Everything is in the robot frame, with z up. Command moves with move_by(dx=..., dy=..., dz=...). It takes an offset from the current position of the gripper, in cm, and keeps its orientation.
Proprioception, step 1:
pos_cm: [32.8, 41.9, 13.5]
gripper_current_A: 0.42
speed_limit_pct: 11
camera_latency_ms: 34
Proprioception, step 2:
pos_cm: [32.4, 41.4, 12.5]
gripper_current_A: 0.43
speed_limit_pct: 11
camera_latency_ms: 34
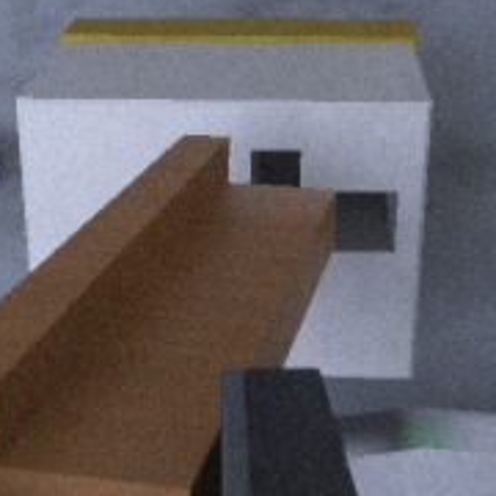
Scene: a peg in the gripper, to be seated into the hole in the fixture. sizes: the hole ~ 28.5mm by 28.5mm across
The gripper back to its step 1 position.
move_by(dx=0.4, dy=0.5, dz=1.0)
